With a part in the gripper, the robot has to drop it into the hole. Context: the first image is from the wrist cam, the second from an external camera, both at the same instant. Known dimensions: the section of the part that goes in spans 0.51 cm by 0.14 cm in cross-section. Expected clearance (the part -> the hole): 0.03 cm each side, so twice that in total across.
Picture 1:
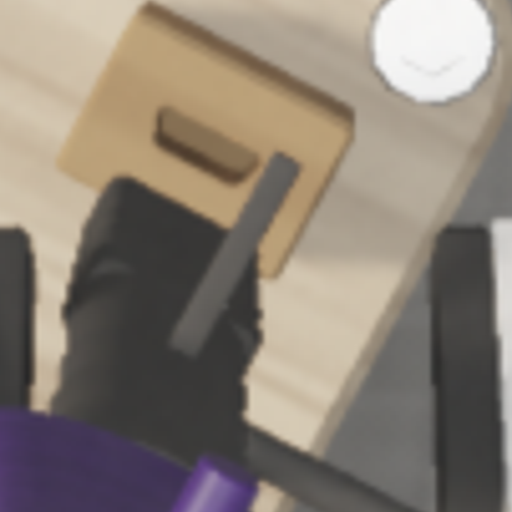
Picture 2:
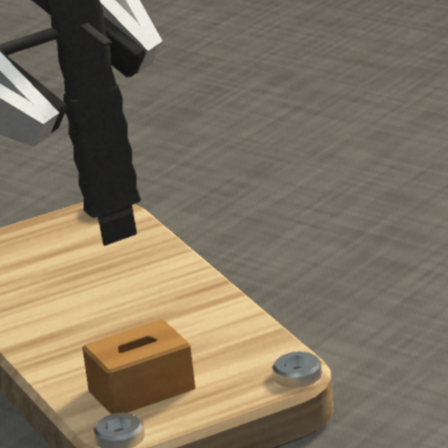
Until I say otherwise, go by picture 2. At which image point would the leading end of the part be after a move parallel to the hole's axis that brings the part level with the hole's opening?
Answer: (132, 339)

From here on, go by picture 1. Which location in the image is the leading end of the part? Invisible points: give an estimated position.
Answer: (172, 223)

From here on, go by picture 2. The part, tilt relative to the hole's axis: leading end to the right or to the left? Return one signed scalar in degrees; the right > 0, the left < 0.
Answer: 3

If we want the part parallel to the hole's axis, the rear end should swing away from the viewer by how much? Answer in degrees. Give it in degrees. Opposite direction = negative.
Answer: 1

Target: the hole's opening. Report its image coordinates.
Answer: (135, 343)

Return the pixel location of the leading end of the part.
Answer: (118, 238)

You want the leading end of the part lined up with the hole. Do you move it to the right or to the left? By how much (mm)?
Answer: 0 mm

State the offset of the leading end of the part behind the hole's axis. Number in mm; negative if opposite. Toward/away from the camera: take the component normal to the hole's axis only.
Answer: 1

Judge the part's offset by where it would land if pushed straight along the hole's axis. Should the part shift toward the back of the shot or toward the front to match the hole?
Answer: Toward the front

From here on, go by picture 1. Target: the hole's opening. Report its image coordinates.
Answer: (204, 149)

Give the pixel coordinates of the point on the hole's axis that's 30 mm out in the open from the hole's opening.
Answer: (166, 255)

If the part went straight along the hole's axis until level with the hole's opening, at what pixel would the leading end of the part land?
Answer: (192, 171)

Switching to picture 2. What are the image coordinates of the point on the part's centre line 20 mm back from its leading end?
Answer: (93, 105)

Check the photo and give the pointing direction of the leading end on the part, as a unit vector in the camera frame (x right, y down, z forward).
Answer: [0.13, 0.86, 0.49]

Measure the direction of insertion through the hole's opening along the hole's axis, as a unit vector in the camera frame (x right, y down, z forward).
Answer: [0.09, 0.88, 0.47]

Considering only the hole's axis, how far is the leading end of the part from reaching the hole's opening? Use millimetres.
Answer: 16 mm

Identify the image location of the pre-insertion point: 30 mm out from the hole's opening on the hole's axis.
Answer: (109, 147)

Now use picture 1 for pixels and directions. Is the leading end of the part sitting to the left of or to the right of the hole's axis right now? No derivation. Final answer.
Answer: left

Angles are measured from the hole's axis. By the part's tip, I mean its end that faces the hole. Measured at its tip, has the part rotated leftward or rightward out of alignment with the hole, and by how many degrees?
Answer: Leftward, 2°

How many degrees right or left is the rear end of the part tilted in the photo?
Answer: 2° right.
